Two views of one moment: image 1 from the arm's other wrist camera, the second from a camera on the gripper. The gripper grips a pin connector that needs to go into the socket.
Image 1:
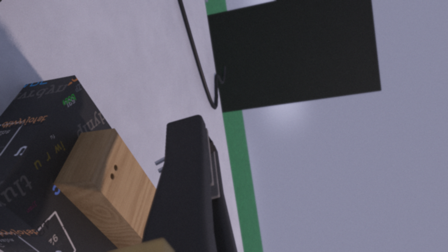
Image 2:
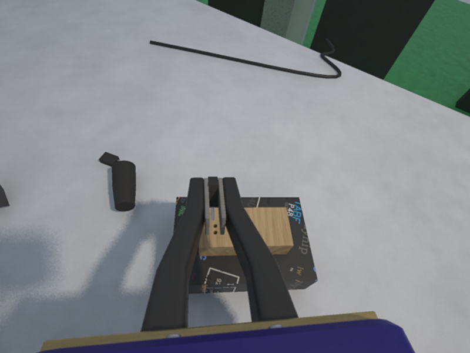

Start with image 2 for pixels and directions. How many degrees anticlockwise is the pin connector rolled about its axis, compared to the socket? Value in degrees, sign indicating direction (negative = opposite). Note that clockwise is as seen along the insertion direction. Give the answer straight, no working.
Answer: +2

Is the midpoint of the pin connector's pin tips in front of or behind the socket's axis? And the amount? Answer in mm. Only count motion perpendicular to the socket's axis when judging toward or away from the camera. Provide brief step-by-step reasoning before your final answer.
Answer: Image 2: leading end at (212,217), socket at (215,229)
Image 1: leading end at (157,167), socket at (114,171)
Let g be the gap along the axis, d the offset away from image 2's camera, and s the offset to the right in image 2
s ≈ -2.2 mm
In image 2 it looks 7.2 mm out along the axis: 0.39 g + 0.92 d + 0.01 s = 7.2
In image 1 it looks 18.0 mm out along the axis: 0.84 g + 0.39 d + 0.38 s = 18.0
Solving: g = 23.4 mm, d = -2.1 mm
Final answer: in front, 2.1 mm

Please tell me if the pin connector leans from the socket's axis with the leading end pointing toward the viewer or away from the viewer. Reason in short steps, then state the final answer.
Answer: If it were straight, the pin connector would be seen about 26° from end-on
It's seen about 57° from end-on
Its back end leans 57 - 26 = 31° away from the viewer, so its leading end points toward the viewer
Final answer: toward

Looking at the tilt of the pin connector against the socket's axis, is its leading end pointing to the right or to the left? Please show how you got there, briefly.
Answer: Leading end at (212,217)
20 mm back along its center line: (213,189)
If it were straight, that would be at (213,202)
The difference has a component of 1.8 px to the left
At about 1.68 px/mm, that's 1.8 / 1.68 = 1.1 mm
Its back end leans asin(1.1 / 20) = 3° that way, so its leading end points to the right
Final answer: right
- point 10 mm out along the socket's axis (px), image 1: (133,169)
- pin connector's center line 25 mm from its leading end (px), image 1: (206,140)
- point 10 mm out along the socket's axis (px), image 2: (215,223)
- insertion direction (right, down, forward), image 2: [-0.10, 0.57, 0.82]
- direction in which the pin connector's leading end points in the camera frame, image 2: [-0.04, 0.91, 0.41]
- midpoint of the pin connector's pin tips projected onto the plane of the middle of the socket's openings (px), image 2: (212,231)
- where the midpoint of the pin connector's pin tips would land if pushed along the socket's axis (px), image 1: (110,172)
